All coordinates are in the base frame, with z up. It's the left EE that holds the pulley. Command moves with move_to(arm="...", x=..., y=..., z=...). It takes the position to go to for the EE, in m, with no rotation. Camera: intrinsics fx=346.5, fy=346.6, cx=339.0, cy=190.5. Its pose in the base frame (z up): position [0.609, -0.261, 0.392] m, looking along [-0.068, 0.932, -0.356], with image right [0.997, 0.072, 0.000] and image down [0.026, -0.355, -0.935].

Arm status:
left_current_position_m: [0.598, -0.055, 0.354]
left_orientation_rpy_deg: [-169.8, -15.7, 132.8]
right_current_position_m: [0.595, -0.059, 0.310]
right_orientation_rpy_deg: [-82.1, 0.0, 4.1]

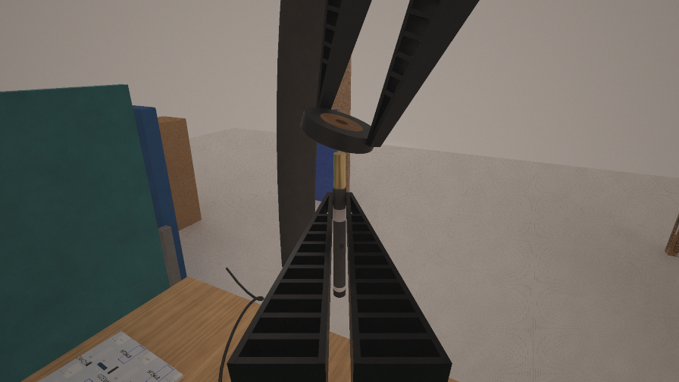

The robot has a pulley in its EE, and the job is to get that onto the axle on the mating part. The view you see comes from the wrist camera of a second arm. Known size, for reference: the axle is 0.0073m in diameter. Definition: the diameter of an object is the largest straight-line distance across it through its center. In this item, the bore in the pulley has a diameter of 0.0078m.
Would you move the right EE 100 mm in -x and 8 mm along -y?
move_to(arm="right", x=0.495, y=-0.067, z=0.310)
